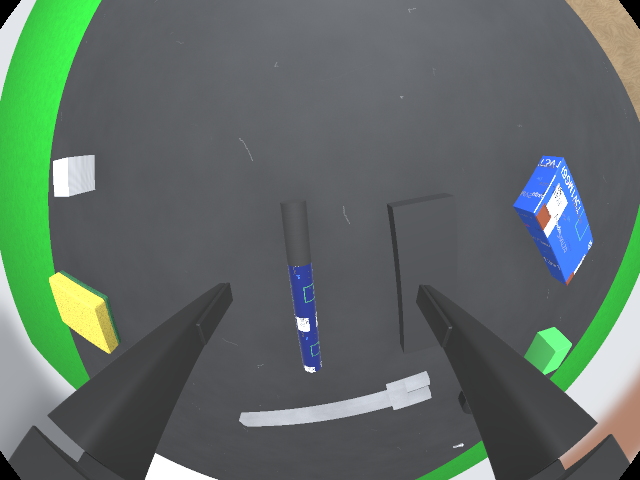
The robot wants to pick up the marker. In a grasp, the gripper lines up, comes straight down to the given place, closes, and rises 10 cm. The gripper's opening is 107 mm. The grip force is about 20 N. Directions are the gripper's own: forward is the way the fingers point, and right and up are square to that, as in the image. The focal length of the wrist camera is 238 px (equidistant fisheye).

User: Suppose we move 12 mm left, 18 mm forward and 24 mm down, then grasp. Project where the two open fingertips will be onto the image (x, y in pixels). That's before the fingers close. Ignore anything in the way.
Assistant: (229, 306) and (385, 310)

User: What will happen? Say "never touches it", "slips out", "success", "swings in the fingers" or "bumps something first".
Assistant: never touches it

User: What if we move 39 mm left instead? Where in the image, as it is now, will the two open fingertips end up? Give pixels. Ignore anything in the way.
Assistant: (176, 286) and (350, 295)

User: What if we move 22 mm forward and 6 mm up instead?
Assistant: (241, 266) and (407, 267)

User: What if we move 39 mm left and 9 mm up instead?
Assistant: (173, 273) and (351, 280)

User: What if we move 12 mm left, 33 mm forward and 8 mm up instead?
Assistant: (231, 256) and (387, 258)

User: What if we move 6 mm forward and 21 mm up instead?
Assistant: (230, 254) and (419, 255)

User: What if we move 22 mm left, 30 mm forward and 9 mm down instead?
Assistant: (219, 279) and (370, 283)
